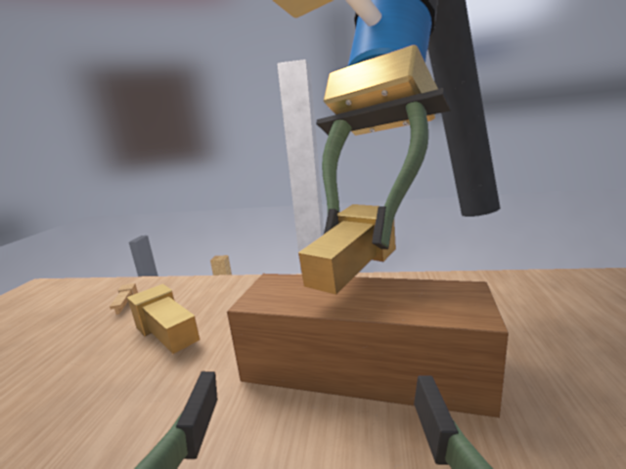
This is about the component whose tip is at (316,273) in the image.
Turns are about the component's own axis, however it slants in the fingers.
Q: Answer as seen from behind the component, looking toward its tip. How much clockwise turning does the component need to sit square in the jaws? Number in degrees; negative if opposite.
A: 6

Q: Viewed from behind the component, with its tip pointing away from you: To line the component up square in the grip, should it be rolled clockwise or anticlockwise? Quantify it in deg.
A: 6° clockwise
